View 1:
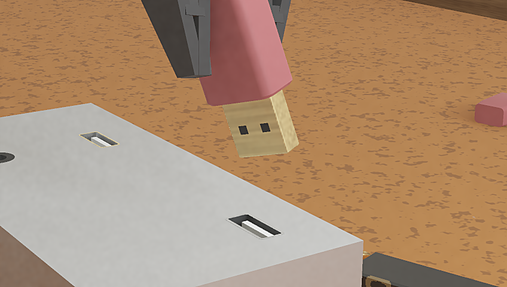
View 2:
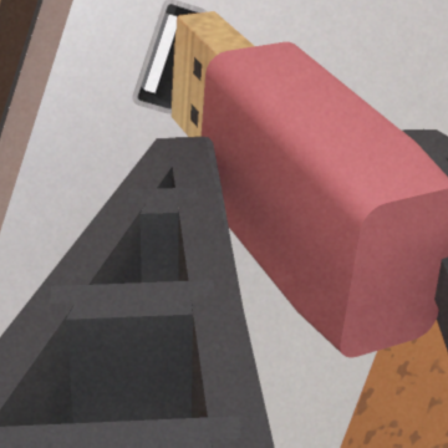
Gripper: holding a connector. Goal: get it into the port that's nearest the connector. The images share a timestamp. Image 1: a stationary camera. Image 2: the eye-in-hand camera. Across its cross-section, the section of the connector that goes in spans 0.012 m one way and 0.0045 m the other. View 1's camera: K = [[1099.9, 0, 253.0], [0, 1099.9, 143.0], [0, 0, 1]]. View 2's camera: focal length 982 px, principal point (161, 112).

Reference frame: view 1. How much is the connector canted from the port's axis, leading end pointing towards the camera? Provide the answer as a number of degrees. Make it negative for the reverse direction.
1
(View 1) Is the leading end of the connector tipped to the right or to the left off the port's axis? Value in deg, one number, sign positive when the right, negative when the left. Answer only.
18
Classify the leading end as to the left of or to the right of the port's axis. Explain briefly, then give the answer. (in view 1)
Leading end at (269, 151), port at (254, 226)
Gap along the axis ≈ 15.6 mm
Pushed straight in, it lands at (268, 225)
Its miss has a component of 13.8 px to the right
Scale that way ≈ 5.02 px/mm
Offset = 13.8 / 5.02 = 2.7 mm
Answer: Right
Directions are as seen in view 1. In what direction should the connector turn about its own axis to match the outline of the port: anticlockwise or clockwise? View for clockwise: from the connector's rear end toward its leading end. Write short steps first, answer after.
Across its leading end, its midline runs from (245, 153) to (294, 148)
Matched to the port, that would run from (252, 149) to (286, 153)
So it's rolled about 22° anticlockwise
Answer: Clockwise
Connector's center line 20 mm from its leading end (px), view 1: (237, 55)
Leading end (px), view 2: (192, 64)
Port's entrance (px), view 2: (170, 57)
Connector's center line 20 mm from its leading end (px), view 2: (287, 160)
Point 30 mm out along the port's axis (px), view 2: (254, 115)
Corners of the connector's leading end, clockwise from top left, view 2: (175, 15), (215, 9), (207, 111), (170, 117)
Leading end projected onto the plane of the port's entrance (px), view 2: (155, 40)
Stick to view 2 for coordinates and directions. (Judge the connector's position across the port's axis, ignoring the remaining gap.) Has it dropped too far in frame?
No
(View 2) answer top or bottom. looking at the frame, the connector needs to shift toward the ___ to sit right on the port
bottom
